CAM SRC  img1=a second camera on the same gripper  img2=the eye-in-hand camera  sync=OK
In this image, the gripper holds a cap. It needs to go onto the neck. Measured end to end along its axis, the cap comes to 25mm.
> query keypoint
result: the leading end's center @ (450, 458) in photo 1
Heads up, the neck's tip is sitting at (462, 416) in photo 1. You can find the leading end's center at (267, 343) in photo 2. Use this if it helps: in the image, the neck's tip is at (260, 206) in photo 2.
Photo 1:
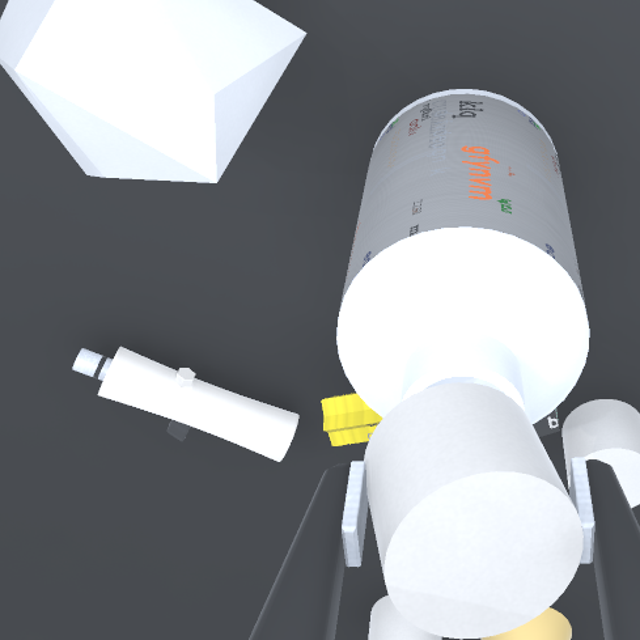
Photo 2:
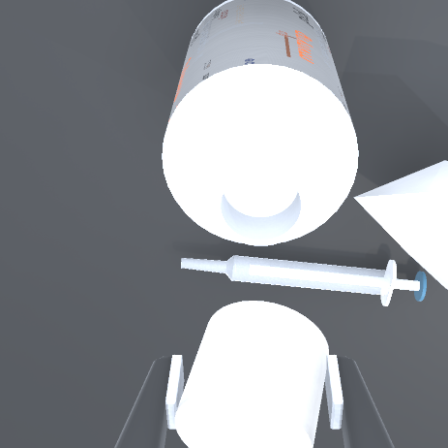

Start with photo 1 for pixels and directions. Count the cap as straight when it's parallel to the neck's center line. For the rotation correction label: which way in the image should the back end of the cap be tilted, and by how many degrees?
Left, 12°
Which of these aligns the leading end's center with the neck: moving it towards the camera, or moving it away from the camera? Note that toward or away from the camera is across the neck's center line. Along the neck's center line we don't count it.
Away
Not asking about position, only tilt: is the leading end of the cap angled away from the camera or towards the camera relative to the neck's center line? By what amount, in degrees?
9° away
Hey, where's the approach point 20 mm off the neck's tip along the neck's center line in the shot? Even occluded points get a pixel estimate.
(461, 489)
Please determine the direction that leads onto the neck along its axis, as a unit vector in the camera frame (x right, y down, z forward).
[0.00, -0.51, 0.86]
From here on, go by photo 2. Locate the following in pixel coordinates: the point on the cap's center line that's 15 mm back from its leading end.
(252, 397)
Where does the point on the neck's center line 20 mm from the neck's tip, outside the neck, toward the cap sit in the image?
(261, 250)
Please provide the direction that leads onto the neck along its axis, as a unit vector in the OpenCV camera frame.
[0.00, -0.51, 0.86]
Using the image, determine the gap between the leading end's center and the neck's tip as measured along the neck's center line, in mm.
31.3
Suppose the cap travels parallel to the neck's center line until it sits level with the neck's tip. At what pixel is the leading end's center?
(265, 263)
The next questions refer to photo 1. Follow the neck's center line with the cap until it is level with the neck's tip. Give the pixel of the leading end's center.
(453, 344)
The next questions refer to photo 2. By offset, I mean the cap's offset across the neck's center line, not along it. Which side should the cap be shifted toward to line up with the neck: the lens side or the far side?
the lens side
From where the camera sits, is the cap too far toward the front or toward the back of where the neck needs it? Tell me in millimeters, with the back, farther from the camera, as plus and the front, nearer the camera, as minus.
+18.3 mm
